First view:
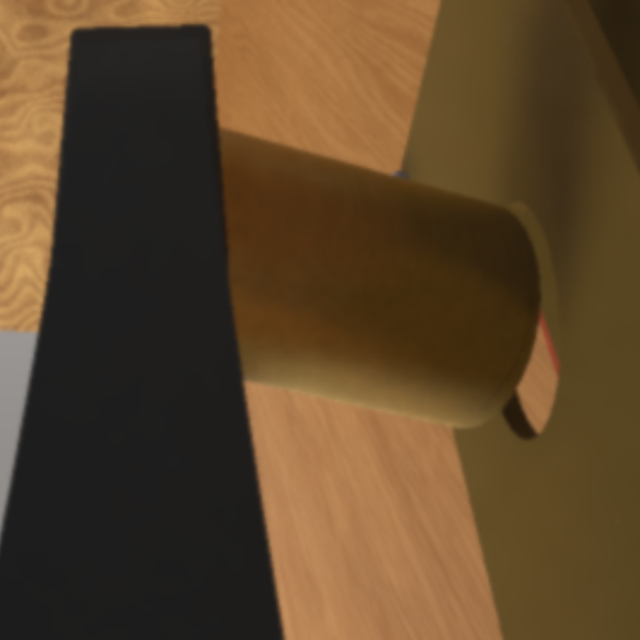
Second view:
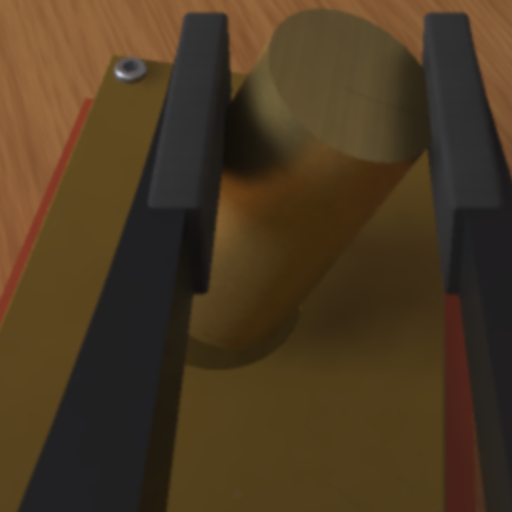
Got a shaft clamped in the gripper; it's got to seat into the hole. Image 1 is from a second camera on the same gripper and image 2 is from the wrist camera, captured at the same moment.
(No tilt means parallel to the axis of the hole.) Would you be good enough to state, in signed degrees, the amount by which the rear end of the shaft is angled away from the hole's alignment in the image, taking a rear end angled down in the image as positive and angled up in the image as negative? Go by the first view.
-10.2°

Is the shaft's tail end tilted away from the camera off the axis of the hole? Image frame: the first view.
No

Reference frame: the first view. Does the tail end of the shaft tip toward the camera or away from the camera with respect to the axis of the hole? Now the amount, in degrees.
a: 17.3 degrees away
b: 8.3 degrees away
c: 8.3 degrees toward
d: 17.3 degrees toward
d
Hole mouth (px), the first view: x=518, y=318
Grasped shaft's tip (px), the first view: x=471, y=312
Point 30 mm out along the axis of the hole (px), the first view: x=281, y=310
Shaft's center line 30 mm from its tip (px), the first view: x=258, y=259
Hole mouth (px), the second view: x=219, y=294
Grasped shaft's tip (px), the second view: x=223, y=269
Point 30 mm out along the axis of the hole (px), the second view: x=229, y=168
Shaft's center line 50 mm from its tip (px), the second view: x=353, y=84
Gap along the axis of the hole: 6.0 mm
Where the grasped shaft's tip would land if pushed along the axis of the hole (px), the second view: x=221, y=292
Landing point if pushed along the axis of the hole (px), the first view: x=518, y=314
